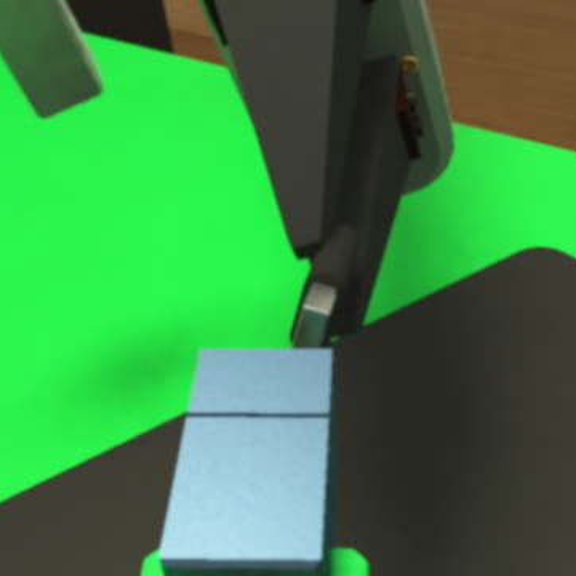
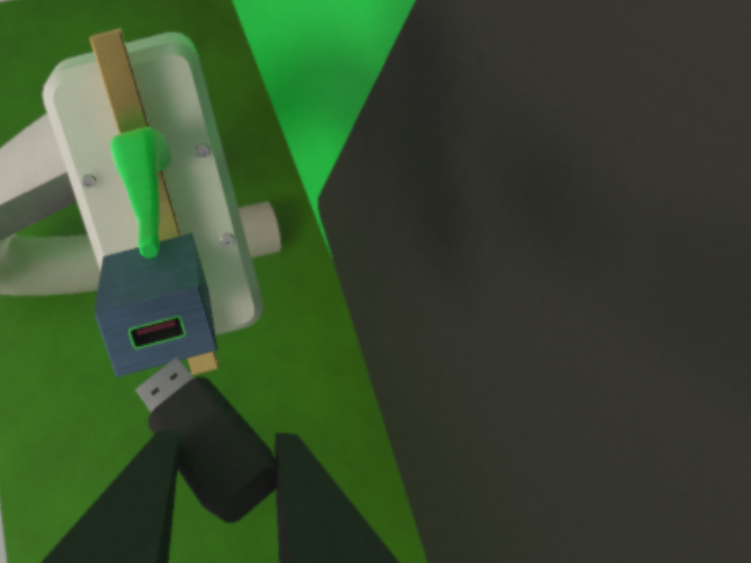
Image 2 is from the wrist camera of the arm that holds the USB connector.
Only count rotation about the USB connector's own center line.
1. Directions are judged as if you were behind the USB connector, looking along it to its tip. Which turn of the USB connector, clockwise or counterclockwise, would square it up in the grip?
clockwise
